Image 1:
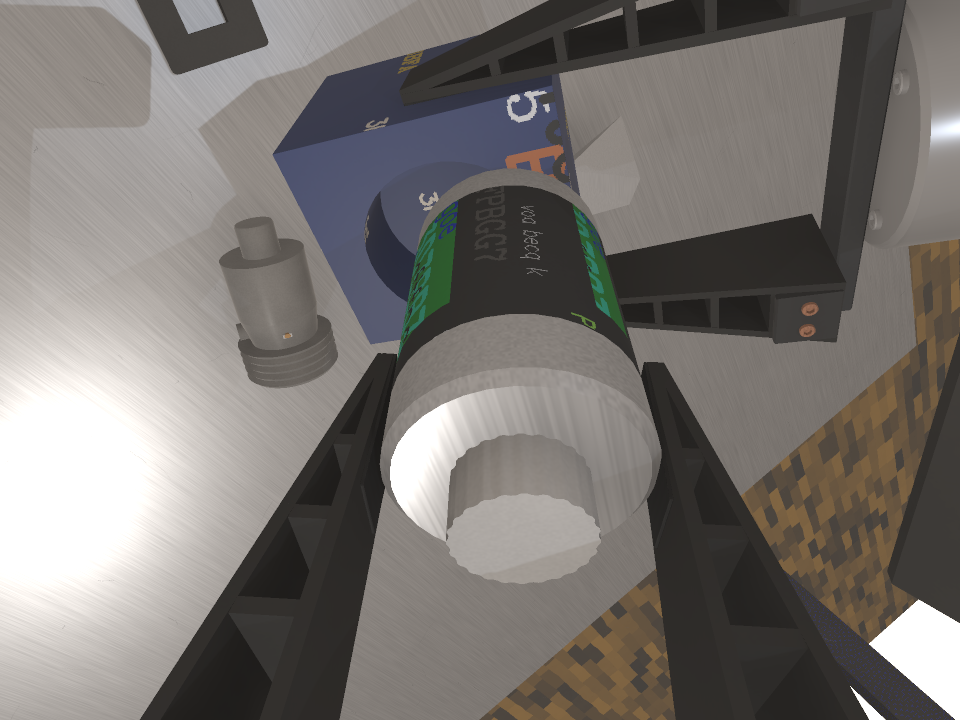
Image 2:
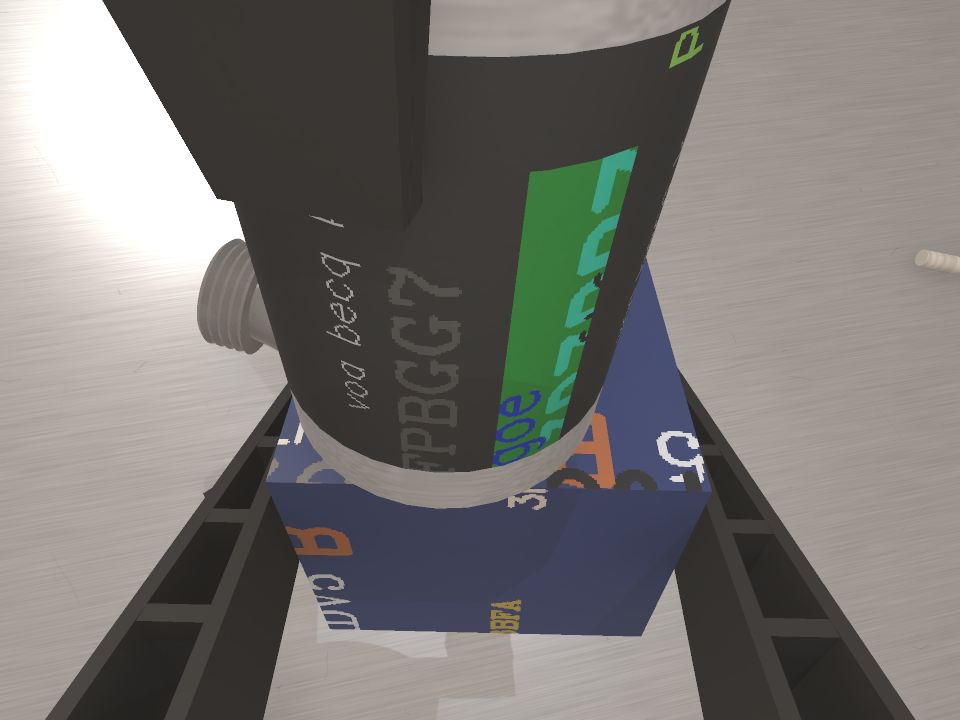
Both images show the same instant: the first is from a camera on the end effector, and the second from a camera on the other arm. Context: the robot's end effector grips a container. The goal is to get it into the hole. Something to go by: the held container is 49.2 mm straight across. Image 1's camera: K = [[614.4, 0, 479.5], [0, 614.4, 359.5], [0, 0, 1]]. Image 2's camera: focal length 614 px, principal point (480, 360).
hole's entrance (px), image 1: (454, 247)
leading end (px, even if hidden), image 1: (508, 252)
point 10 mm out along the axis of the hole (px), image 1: (450, 268)
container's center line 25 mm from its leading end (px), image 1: (511, 304)
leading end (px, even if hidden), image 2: (447, 379)
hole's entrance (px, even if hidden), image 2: (471, 330)
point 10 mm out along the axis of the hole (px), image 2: (471, 287)
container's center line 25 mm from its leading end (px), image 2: (449, 265)
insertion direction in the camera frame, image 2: [0.00, 0.70, 0.71]
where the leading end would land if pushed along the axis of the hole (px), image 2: (447, 388)
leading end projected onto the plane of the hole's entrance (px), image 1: (508, 248)
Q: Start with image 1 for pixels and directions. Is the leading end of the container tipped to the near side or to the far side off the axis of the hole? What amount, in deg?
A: 4° to the far side
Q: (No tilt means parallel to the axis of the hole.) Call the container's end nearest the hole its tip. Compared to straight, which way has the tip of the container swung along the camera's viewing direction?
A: Away from the camera
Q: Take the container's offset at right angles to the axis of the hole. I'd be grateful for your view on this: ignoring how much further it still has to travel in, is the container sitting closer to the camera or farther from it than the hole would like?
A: closer
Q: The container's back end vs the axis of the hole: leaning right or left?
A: right
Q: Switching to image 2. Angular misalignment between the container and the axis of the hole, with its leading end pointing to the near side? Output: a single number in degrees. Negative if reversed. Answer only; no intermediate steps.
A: -4
